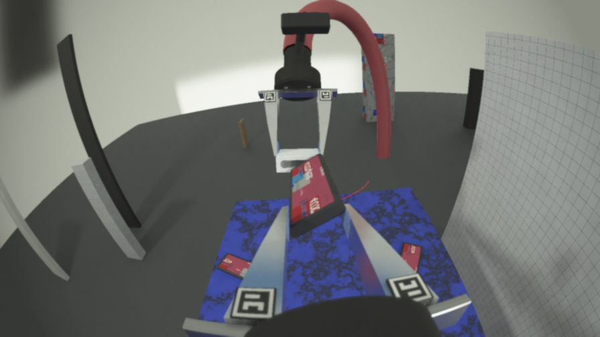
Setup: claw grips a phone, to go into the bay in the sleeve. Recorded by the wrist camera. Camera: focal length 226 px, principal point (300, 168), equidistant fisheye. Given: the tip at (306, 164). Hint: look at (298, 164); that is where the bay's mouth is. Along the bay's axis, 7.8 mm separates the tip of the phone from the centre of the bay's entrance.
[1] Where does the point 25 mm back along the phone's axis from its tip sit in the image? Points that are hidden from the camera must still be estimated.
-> (307, 171)
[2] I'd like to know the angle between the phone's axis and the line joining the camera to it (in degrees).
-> 18
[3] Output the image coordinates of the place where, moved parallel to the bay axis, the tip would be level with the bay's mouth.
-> (306, 163)
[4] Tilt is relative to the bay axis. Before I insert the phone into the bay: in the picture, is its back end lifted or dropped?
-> Dropped
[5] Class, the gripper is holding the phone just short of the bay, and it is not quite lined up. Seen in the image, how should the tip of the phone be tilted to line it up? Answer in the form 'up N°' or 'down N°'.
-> down 3°
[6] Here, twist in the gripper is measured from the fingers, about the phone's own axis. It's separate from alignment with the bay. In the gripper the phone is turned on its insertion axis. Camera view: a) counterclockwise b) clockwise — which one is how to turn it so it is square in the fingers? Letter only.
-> b
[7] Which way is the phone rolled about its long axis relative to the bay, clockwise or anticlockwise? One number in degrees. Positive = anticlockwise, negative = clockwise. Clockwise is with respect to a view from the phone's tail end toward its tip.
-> +30
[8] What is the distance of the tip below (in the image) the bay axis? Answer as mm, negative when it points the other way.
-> -1.6
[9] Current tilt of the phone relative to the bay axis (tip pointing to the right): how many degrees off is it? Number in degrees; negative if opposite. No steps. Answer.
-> -2
